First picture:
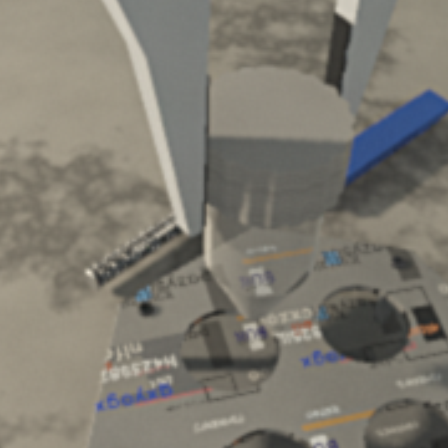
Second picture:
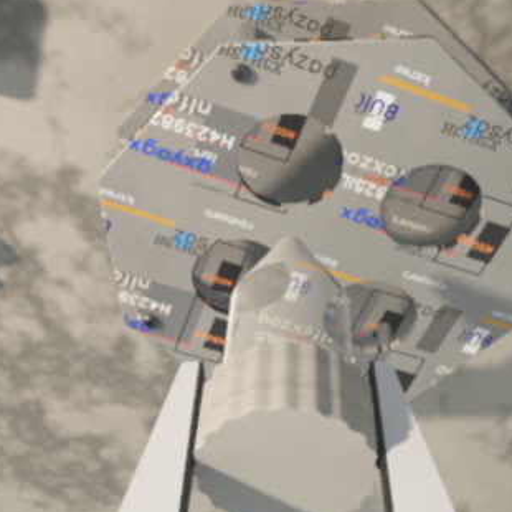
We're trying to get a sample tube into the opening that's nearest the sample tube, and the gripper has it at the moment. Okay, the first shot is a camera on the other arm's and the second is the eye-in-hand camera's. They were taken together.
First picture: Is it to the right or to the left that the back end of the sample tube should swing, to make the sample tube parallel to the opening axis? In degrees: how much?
0 degrees
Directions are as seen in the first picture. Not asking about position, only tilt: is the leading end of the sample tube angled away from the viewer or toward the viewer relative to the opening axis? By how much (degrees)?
Away, 1 degree
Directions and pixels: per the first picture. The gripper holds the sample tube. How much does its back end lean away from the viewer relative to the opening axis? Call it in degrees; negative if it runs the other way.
-1
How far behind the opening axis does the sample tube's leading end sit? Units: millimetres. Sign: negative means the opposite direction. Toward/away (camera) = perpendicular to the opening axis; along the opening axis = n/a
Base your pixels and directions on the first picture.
-5.4
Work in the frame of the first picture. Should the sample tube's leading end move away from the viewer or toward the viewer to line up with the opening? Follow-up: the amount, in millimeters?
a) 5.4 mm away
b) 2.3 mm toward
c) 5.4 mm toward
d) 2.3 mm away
a
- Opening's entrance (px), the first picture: (230, 349)
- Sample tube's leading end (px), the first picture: (253, 310)
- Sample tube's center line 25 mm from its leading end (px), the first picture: (260, 243)
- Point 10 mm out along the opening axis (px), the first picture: (231, 327)
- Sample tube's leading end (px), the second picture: (291, 247)
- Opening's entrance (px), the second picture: (290, 162)
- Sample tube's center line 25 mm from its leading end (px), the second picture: (289, 320)
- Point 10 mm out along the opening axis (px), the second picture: (290, 183)
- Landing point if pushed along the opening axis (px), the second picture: (291, 188)
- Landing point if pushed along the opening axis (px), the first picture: (247, 368)
